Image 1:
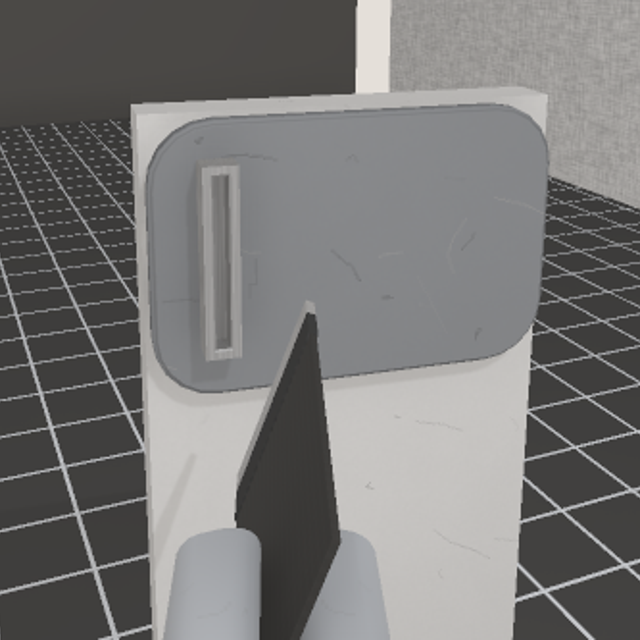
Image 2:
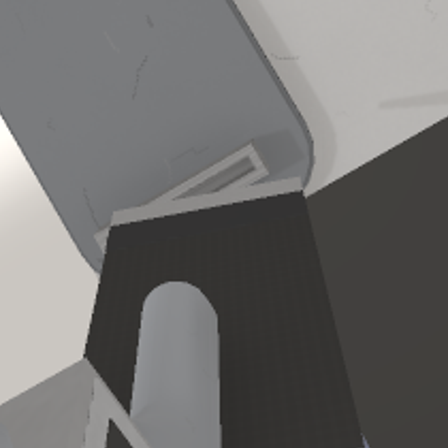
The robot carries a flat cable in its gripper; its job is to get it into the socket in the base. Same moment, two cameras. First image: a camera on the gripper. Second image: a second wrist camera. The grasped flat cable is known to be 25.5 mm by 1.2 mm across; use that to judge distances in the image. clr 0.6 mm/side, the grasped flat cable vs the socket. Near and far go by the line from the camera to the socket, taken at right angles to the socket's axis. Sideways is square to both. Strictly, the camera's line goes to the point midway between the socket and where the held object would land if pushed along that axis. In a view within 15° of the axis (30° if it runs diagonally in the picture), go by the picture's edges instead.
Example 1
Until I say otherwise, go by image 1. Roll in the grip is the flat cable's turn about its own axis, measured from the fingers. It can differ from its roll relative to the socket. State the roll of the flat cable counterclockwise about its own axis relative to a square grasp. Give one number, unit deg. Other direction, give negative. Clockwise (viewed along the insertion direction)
-20

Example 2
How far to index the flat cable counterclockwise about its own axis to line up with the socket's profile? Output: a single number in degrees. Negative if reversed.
+20

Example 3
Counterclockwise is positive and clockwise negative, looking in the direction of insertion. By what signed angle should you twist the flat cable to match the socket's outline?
+20°

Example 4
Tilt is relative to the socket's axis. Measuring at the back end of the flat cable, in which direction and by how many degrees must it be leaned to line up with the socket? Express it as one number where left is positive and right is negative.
-12°

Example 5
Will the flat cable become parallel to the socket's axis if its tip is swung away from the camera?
no

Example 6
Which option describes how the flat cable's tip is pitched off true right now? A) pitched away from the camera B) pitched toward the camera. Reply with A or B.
A

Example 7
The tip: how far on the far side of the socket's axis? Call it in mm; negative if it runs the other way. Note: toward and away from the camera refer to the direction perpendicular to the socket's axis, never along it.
+9.4

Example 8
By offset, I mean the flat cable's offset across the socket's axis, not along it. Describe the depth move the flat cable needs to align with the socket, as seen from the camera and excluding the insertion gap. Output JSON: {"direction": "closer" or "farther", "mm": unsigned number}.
{"direction": "closer", "mm": 9.4}

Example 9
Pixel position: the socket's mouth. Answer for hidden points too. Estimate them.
(222, 265)

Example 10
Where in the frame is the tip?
(275, 390)

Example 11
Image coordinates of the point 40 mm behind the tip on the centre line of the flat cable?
(276, 608)

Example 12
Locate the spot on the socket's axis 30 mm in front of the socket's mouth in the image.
(272, 351)

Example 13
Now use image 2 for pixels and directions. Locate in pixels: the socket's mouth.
(180, 204)

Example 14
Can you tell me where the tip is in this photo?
(207, 197)

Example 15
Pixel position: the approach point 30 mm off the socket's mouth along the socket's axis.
(146, 266)

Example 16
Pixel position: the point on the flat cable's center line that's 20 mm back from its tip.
(207, 280)

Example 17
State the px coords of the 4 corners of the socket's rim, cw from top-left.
(106, 239), (247, 156), (255, 169), (113, 252)

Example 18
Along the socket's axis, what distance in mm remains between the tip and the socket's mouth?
22.0 mm

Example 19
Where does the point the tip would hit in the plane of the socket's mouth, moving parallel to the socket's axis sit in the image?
(222, 163)

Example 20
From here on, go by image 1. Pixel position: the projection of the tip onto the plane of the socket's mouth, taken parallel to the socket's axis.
(239, 323)

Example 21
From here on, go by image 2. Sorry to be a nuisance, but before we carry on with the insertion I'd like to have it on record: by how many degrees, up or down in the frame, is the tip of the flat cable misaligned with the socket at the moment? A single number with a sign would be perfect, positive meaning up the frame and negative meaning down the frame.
+12°

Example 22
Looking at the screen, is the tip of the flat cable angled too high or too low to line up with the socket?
Too high

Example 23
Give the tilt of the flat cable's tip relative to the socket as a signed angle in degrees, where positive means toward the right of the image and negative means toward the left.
-6°

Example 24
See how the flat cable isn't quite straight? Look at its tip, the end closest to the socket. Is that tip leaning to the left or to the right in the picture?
Left
